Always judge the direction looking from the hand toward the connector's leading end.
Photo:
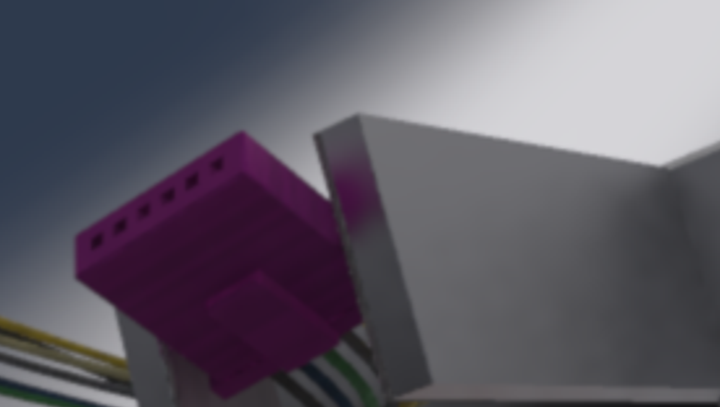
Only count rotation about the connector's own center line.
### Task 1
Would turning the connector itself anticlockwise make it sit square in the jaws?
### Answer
Yes
